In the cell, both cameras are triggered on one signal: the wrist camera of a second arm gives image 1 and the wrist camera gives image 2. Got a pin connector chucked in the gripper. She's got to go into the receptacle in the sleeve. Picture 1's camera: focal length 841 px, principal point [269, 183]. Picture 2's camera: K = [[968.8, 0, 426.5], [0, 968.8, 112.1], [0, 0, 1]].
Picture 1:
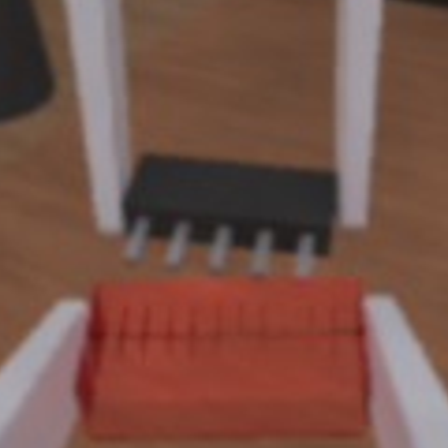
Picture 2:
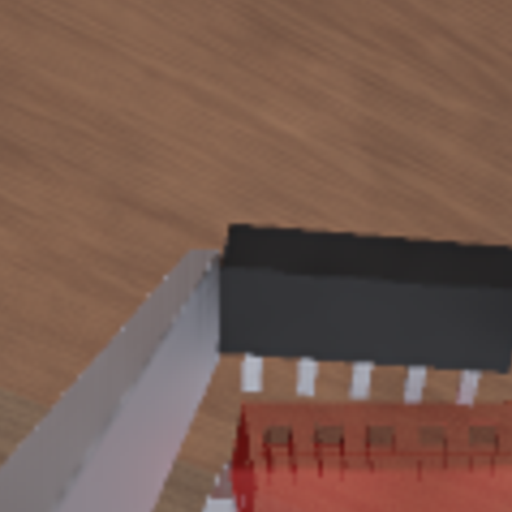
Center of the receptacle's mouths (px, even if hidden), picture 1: [229, 301]
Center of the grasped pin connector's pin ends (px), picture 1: [214, 272]
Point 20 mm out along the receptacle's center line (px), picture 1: [232, 225]
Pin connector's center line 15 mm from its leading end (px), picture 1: [229, 218]
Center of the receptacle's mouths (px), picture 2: [380, 433]
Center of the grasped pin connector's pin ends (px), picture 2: [358, 391]
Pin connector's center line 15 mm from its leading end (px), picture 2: [369, 322]
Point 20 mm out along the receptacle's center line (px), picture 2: [375, 344]
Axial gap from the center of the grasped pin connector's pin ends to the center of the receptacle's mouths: 8.4 mm
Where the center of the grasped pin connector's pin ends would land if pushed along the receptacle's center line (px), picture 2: [361, 427]
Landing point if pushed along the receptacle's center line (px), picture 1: [212, 306]
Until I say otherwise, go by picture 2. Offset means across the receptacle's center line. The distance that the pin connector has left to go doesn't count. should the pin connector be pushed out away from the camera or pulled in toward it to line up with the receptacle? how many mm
pulled in toward the camera, 1.4 mm
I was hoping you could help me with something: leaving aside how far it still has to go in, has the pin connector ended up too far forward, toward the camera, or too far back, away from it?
back
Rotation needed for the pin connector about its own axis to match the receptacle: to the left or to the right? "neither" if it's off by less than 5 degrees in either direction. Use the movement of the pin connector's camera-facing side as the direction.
neither
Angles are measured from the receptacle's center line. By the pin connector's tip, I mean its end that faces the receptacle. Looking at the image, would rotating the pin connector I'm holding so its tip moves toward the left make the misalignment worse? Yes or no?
Yes
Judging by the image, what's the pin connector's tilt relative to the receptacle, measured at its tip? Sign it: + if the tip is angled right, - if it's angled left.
-8°
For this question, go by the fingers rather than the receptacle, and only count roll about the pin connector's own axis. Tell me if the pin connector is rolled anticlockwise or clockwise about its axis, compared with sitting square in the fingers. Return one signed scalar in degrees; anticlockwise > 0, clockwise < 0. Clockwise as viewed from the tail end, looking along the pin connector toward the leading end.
+2
